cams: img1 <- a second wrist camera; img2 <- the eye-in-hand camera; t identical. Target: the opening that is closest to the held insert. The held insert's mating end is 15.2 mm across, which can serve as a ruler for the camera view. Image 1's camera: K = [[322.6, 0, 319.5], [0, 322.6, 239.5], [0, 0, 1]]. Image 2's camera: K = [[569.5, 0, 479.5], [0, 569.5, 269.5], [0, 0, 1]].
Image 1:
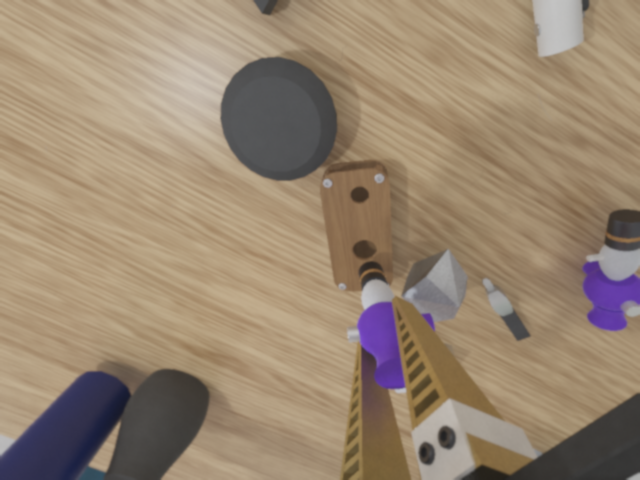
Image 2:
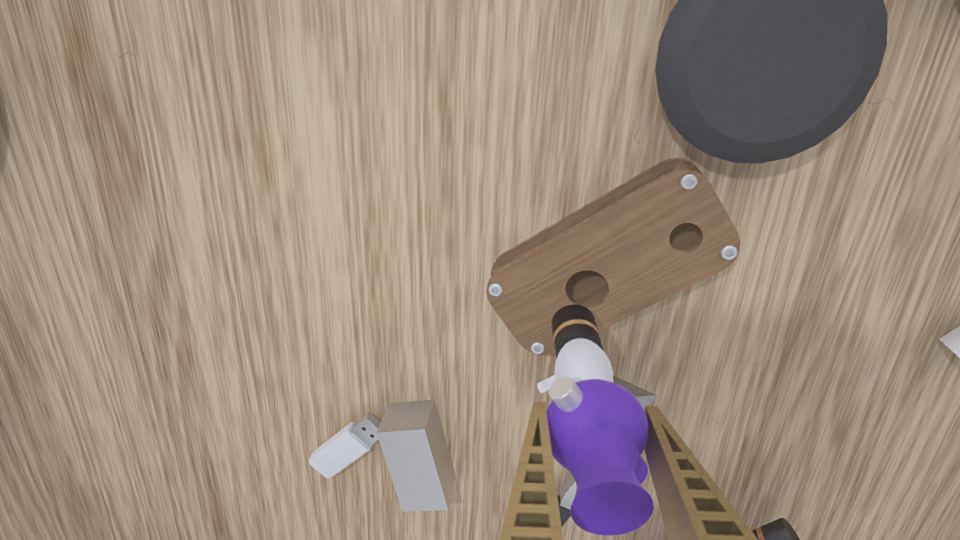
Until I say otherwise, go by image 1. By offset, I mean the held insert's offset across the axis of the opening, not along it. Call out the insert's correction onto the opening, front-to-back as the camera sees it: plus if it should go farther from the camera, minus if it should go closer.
-7.7 mm
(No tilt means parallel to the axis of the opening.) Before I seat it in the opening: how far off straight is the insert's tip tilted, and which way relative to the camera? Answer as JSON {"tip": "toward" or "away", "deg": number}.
{"tip": "away", "deg": 2.9}
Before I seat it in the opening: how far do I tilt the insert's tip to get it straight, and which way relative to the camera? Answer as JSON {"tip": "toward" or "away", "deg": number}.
{"tip": "toward", "deg": 2.9}
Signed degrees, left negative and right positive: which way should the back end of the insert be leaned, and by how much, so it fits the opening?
-7.8°
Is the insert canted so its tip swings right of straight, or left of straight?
Left
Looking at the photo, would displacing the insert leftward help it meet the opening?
Yes
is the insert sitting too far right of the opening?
yes
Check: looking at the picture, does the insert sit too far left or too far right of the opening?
Too far right
